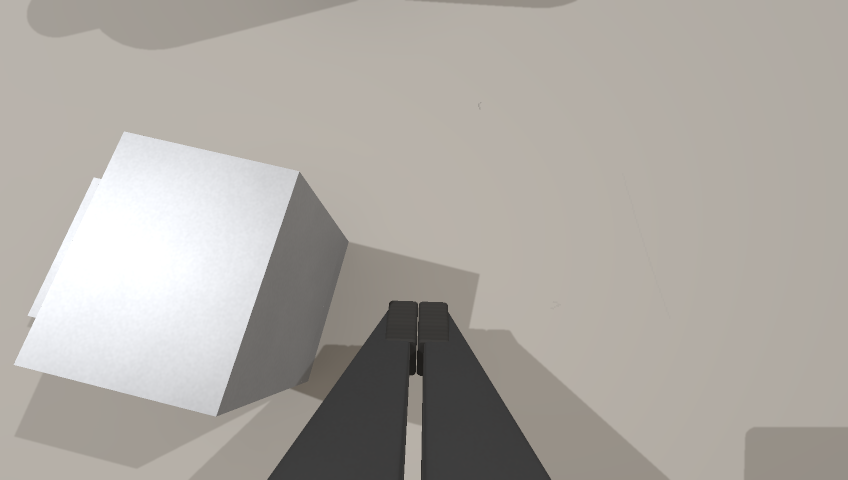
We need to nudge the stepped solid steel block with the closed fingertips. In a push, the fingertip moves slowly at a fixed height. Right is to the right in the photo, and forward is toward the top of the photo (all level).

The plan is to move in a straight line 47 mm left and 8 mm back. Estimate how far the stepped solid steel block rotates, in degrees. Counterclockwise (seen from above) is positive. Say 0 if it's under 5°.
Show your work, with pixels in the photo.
The push goes from (418, 318) to (258, 345).
In the photo, it goes mostly left.
The center of mass is at (218, 279).
The push's line passes below the center of mass.
Pushing left, below the center of mass, turns it clockwise.
Answer: -28
